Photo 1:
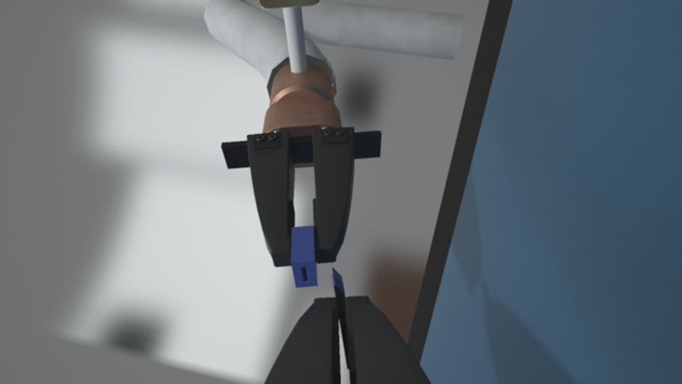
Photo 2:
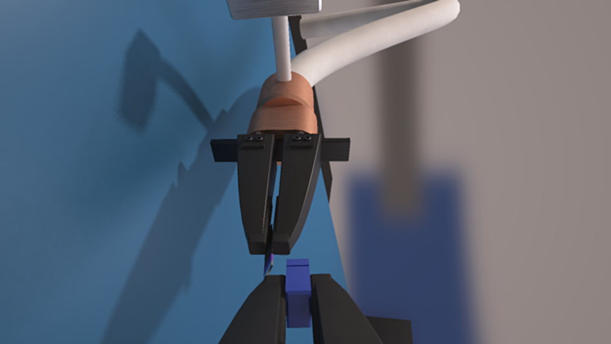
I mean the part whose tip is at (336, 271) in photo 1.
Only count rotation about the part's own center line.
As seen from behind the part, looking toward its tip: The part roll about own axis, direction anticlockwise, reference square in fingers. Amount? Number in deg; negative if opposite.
+26

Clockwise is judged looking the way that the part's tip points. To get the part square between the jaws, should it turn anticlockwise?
No

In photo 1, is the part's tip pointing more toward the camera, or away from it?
Away
